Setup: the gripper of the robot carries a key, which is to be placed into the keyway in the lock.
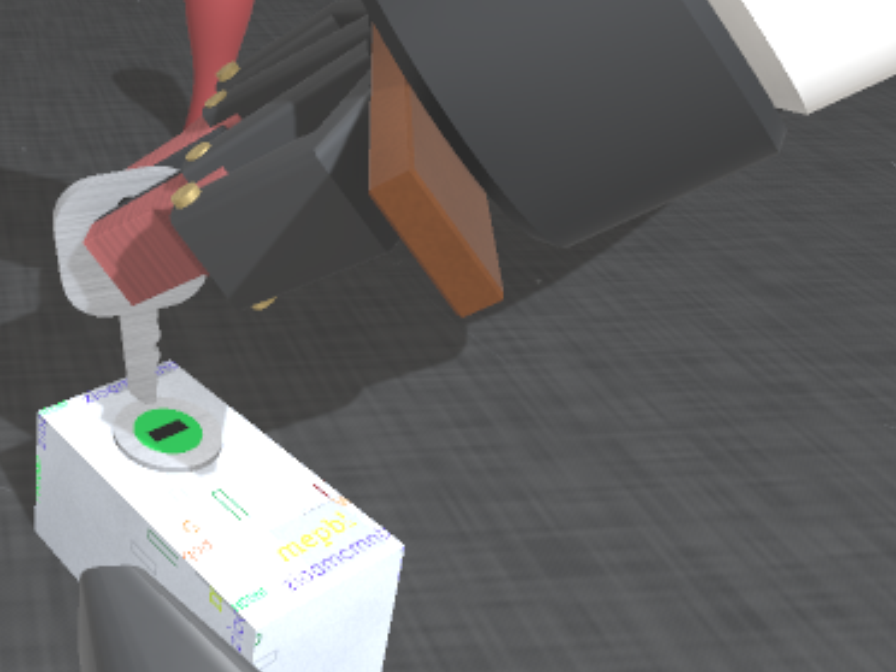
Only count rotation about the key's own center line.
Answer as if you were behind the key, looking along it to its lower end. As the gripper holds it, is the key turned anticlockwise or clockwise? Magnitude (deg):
Anticlockwise, 22°
